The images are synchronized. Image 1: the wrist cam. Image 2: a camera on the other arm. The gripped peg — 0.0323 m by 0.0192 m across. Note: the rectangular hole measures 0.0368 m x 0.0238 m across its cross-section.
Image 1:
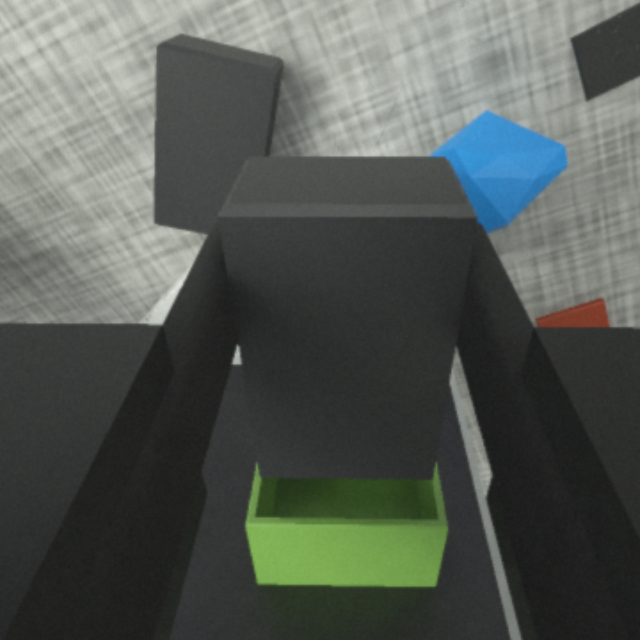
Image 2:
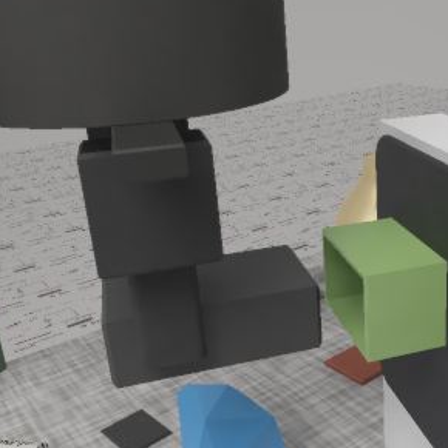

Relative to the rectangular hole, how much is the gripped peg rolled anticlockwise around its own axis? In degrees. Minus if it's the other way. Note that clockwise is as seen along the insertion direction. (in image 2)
0

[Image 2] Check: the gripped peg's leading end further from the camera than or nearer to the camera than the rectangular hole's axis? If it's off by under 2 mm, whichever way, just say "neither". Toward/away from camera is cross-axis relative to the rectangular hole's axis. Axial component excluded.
neither

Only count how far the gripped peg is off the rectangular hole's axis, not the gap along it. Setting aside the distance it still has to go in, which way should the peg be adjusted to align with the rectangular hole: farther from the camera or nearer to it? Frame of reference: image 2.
Farther

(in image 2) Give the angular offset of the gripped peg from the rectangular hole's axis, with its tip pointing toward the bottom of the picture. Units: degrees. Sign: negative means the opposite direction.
0
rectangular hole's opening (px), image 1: (346, 465)
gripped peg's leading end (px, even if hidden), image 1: (346, 438)
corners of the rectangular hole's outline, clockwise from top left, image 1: (270, 420), (423, 422), (438, 519), (254, 517)
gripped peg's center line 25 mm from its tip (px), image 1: (346, 347)
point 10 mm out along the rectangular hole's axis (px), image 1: (346, 436)
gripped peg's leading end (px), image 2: (306, 292)
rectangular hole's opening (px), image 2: (343, 291)
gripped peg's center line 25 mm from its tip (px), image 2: (222, 307)
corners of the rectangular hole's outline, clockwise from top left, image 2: (323, 234), (363, 279), (365, 354), (326, 300)
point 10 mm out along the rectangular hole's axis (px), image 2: (311, 296)
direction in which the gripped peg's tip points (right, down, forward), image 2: [0.95, -0.14, 0.28]
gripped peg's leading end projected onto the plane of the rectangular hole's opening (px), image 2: (342, 285)
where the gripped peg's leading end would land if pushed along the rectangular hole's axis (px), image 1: (346, 473)

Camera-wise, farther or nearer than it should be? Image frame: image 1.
Nearer
